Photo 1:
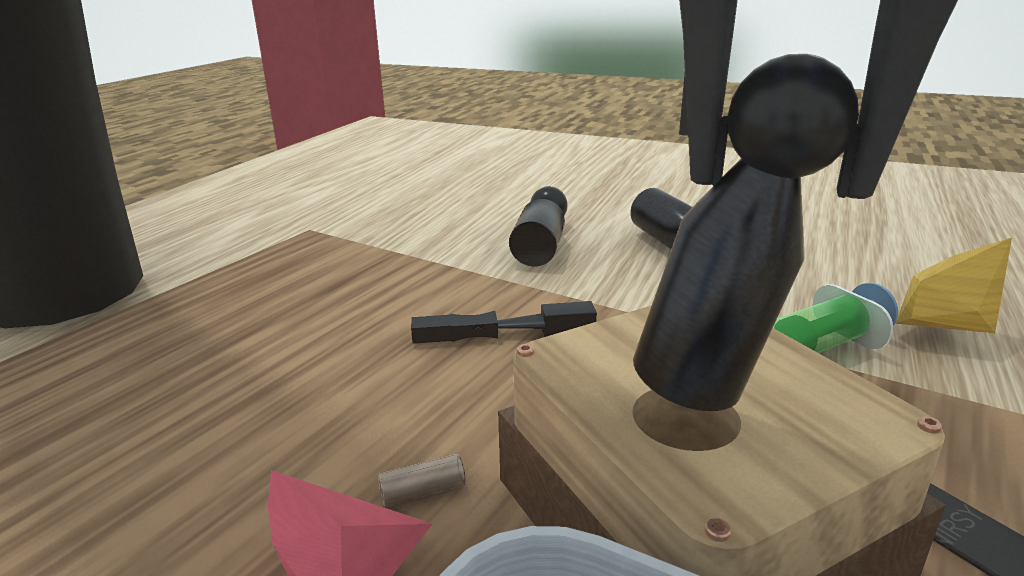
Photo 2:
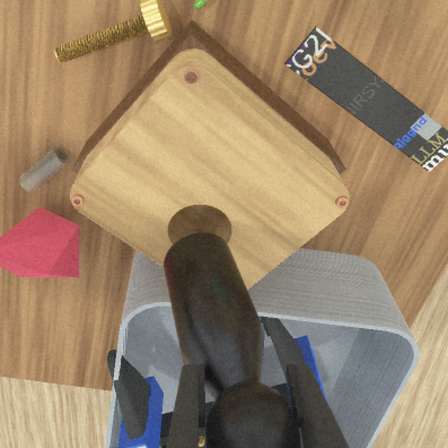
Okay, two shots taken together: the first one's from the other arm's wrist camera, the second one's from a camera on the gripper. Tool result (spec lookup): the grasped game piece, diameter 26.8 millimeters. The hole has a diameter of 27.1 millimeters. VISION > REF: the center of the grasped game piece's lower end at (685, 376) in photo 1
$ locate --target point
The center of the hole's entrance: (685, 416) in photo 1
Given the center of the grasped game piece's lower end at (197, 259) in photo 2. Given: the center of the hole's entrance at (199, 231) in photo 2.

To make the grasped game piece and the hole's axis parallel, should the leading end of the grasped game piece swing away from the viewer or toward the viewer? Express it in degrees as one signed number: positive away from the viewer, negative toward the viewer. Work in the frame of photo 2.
-1

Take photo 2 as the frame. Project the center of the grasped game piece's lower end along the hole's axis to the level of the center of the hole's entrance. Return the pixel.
(197, 236)

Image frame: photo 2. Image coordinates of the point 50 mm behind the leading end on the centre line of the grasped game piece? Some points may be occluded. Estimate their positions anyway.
(234, 380)

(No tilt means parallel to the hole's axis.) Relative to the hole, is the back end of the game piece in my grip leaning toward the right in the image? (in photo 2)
Yes

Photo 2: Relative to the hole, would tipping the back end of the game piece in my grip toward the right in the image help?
No

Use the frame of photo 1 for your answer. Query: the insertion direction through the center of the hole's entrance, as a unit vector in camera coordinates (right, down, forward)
[0.02, 0.89, 0.45]

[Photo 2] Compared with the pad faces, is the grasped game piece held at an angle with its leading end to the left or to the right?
Left

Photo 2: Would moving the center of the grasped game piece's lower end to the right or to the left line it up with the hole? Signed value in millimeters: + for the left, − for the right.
-1.0

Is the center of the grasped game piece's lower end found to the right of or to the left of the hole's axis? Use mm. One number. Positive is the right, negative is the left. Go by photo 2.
-1.0

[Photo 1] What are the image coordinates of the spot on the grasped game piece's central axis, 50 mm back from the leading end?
(762, 187)

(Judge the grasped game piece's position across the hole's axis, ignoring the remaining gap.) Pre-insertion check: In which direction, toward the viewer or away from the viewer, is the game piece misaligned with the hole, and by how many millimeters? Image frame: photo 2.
Away from the viewer, 2.6 mm

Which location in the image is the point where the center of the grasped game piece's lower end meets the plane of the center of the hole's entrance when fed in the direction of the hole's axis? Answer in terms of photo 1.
(680, 421)

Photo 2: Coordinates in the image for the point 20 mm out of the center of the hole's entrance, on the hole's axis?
(199, 266)
